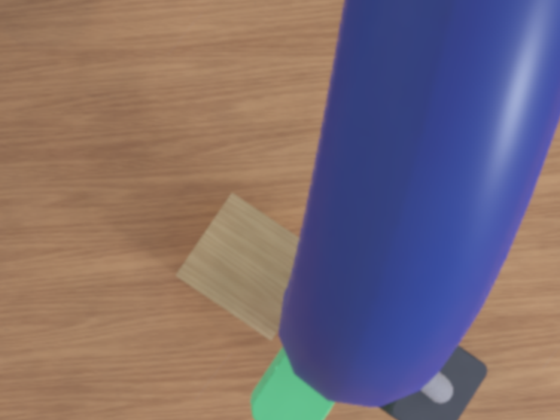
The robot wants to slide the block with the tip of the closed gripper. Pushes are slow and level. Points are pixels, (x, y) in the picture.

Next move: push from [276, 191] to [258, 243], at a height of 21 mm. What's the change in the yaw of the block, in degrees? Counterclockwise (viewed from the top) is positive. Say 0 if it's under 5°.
0

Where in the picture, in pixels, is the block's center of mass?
[251, 267]

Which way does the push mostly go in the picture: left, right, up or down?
down
